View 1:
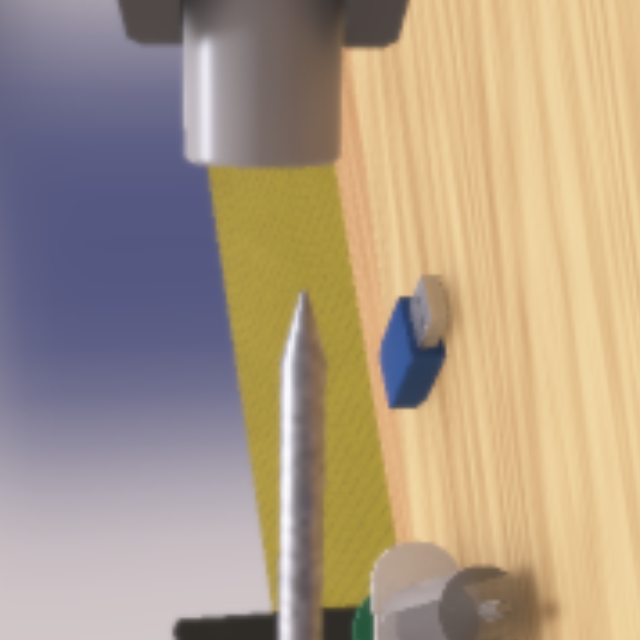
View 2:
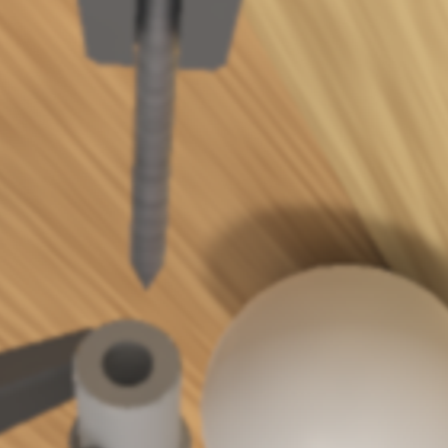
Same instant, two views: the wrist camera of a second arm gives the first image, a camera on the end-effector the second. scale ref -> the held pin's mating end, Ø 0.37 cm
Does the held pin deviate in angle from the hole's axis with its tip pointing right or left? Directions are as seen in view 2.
left
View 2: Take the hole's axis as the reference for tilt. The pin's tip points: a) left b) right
a
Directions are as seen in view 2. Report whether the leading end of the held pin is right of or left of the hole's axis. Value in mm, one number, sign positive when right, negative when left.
2.2
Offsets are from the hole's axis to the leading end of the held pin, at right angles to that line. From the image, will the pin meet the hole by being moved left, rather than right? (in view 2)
Yes
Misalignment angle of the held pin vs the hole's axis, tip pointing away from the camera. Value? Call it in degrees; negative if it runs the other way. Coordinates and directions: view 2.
0
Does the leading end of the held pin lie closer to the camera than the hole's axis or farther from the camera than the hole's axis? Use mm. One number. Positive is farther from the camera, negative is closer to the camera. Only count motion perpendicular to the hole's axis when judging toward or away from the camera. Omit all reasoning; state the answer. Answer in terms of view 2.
3.3
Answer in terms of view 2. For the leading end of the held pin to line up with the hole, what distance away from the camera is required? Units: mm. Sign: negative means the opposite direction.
-3.3
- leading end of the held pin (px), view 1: (304, 291)
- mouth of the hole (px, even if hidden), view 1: (262, 161)
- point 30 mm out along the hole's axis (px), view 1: (261, 537)
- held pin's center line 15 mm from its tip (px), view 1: (302, 473)
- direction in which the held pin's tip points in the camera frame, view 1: [0.01, -0.92, -0.39]
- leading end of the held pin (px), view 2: (146, 288)
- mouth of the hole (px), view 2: (127, 363)
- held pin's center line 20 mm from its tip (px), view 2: (151, 174)
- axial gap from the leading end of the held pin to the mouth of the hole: 10.2 mm
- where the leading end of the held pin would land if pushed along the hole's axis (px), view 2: (146, 337)
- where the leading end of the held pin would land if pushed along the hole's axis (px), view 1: (306, 159)
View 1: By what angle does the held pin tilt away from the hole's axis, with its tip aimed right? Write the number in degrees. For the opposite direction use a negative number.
0
